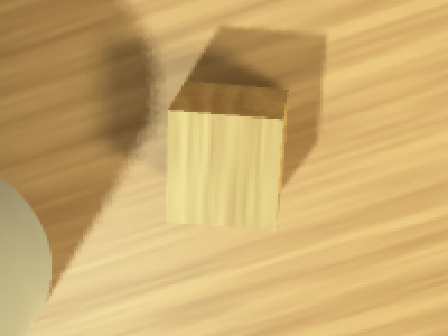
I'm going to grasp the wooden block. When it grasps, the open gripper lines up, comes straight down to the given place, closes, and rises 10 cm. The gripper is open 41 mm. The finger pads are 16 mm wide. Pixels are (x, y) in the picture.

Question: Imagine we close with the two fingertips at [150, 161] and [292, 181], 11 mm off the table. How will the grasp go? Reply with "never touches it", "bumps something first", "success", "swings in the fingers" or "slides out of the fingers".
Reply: success
